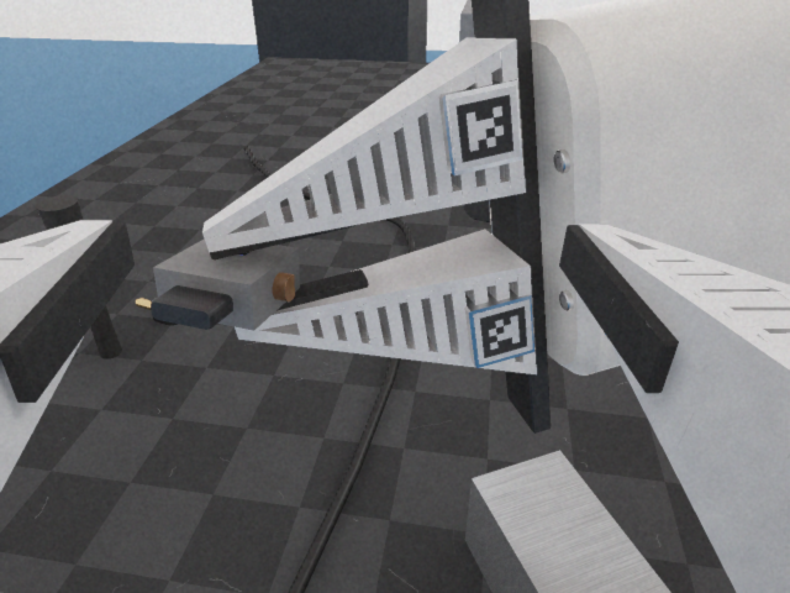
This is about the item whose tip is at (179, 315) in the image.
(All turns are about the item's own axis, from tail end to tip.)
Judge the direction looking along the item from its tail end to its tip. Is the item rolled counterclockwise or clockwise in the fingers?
Counterclockwise

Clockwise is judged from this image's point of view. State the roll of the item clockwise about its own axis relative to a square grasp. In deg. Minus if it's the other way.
+11

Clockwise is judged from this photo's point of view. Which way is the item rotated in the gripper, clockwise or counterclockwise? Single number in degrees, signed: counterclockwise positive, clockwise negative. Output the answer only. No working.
-11

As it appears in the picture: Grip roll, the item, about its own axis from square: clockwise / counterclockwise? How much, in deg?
11° clockwise
